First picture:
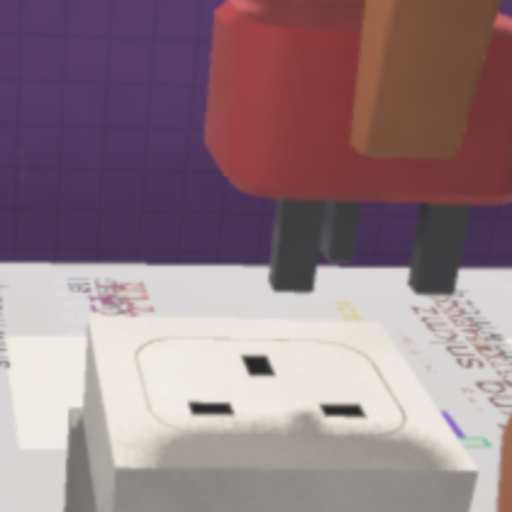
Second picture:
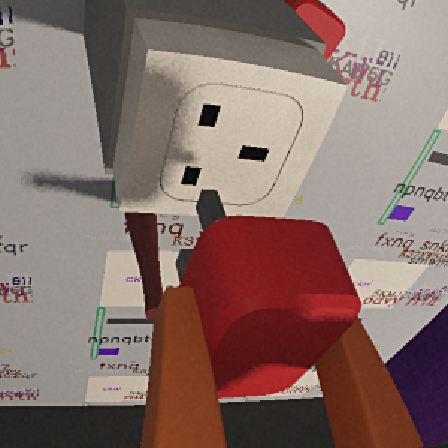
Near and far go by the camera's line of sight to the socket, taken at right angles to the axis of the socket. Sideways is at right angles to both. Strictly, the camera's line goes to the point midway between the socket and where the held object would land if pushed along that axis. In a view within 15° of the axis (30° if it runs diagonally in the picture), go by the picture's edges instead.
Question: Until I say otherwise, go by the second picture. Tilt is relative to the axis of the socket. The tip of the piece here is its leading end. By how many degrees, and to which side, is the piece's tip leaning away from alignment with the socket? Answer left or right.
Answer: 2 degrees, left

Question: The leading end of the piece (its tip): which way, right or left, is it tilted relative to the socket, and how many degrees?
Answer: Left, 2°

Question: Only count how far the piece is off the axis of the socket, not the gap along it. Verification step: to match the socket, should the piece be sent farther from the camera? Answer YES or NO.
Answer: NO

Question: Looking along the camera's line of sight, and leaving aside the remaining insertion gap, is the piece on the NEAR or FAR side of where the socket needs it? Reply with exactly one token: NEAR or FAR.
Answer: FAR

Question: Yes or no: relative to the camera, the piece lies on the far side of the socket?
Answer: Yes

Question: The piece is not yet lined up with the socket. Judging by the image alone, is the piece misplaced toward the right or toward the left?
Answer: Toward the left

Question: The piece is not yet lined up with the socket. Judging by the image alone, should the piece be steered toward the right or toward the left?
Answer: Toward the right

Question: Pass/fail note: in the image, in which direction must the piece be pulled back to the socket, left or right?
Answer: Right
